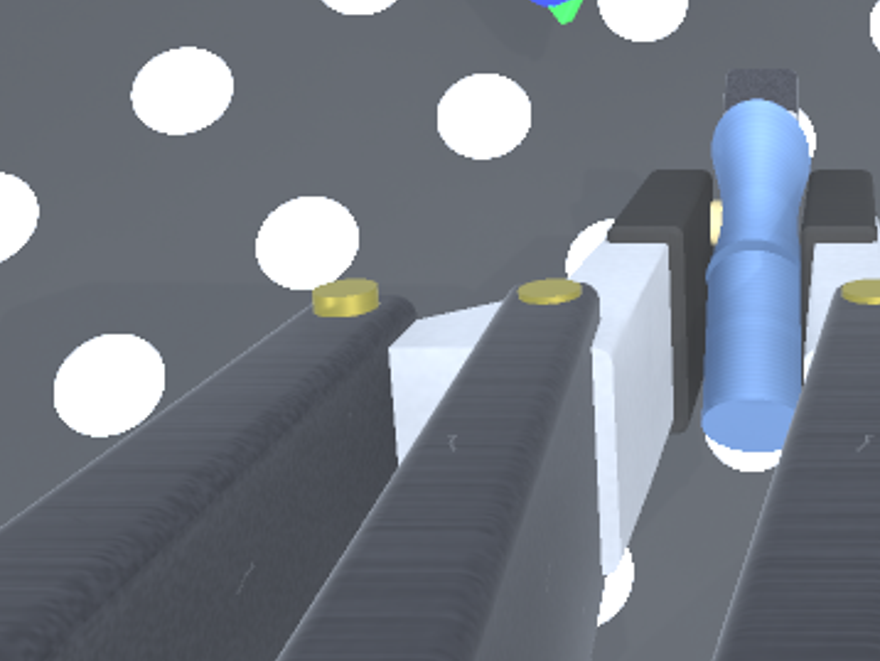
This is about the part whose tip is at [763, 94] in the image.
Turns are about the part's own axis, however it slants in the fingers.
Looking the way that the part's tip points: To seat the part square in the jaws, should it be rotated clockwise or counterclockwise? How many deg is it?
Counterclockwise, 2°
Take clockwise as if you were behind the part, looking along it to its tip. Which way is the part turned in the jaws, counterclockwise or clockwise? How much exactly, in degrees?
Clockwise, 2°
